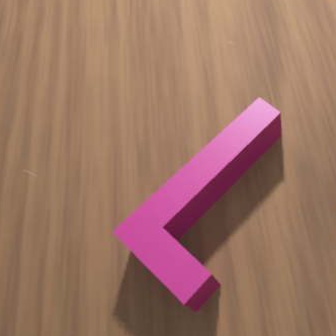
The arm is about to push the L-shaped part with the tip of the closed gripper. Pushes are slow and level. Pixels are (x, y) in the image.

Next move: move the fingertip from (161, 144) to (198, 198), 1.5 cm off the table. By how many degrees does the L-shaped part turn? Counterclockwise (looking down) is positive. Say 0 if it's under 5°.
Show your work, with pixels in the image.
In the image, it goes mostly down.
The center of mass is at (202, 198).
The push's line passes through the center of mass.
Pushing down, through the center of mass, slides it with almost no turn.
Answer: 0
